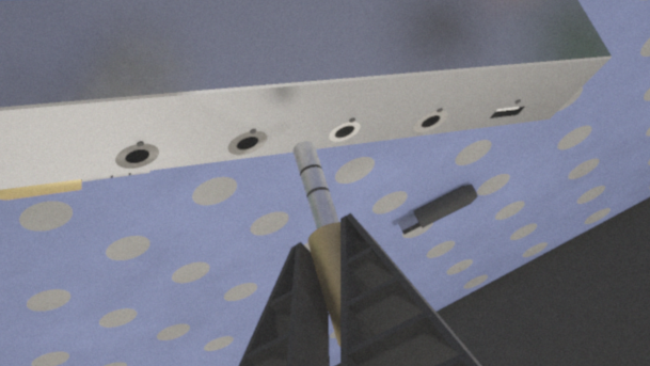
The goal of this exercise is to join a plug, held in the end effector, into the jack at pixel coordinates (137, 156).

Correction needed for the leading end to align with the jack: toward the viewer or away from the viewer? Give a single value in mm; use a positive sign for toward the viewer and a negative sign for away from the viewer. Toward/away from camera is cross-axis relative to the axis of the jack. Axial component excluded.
9.1
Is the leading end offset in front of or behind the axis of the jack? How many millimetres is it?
behind, 9.1 mm
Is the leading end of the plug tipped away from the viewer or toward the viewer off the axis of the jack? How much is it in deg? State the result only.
away, 8 degrees
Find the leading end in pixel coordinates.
(302, 145)
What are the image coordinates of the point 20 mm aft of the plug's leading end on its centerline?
(321, 204)
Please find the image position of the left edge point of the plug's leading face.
(295, 147)
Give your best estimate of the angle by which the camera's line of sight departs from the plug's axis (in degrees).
54 degrees
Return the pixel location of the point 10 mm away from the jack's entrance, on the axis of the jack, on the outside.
(146, 187)
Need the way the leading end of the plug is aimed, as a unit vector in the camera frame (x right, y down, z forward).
[-0.24, -0.85, 0.46]
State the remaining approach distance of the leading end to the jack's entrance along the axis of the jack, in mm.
8.4 mm
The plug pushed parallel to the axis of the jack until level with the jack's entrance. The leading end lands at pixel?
(293, 121)
